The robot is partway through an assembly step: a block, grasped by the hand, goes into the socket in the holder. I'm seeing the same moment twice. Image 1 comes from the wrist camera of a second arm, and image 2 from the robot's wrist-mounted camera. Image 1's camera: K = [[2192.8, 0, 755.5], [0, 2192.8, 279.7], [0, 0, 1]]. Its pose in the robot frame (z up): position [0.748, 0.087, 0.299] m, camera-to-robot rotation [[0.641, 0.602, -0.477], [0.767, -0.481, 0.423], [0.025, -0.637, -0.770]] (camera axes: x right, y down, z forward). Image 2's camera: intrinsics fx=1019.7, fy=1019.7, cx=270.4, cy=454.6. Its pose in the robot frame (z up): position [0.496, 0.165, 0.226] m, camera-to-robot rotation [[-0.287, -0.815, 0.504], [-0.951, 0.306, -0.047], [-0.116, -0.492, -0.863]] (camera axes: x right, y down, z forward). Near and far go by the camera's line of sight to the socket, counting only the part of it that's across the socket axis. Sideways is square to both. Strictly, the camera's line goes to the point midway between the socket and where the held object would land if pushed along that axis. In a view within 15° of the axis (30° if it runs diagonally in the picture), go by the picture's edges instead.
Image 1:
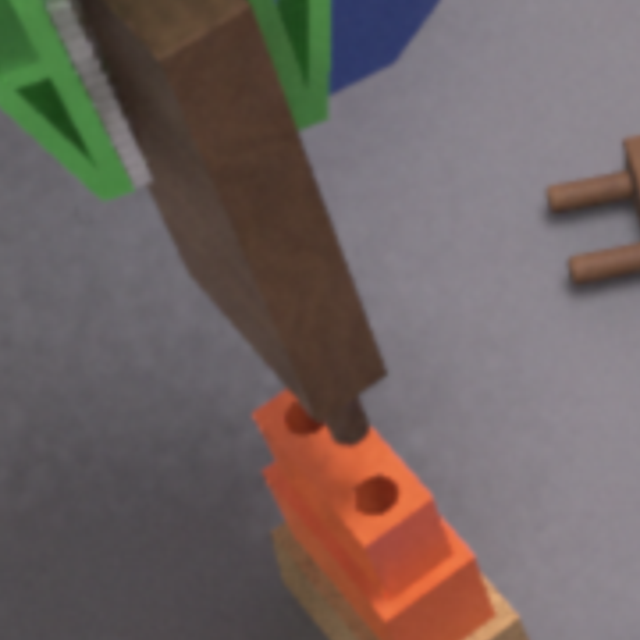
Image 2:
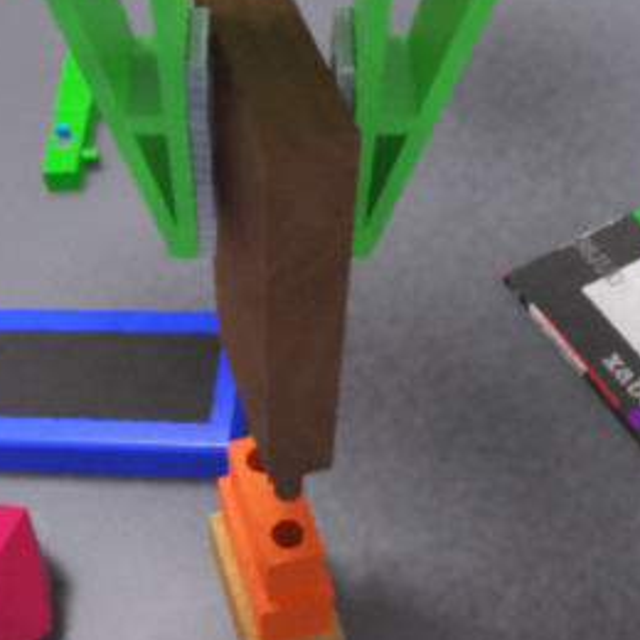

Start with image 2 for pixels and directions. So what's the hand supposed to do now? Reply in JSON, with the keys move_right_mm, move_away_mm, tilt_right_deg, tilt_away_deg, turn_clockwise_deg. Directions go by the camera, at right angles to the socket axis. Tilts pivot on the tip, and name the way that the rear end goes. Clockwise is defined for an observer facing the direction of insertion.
{"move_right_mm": 0.2, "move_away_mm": 0.1, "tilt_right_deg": 0, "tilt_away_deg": 0, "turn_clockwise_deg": 0}
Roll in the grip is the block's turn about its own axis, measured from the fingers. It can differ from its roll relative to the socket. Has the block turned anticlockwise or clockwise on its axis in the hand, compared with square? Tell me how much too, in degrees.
anticlockwise, 17°
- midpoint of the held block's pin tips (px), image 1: [315, 390]
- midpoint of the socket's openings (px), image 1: [341, 454]
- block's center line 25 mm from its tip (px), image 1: [267, 278]
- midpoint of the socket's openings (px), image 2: [274, 495]
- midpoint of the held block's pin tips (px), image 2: [273, 451]
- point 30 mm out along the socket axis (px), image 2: [274, 404]
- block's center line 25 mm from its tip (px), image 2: [273, 365]
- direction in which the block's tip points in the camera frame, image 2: [0.00, 0.53, 0.85]
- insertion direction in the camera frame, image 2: [0.00, 0.53, 0.85]
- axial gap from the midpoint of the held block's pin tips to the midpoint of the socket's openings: 15.7 mm
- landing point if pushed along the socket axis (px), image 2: [273, 495]
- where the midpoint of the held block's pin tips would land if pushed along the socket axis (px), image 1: [342, 453]
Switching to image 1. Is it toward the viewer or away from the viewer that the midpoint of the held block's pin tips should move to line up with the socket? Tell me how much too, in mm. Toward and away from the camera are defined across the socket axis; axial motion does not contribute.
0.0 mm
